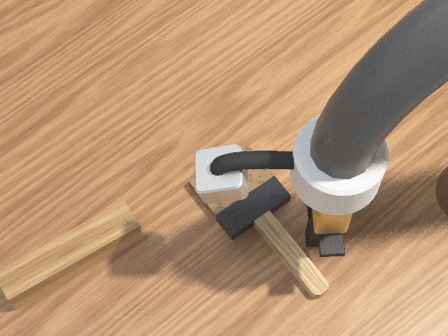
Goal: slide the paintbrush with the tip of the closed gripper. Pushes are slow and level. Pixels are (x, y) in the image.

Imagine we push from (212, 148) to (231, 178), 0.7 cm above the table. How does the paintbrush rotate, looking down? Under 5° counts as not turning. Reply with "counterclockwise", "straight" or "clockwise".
straight
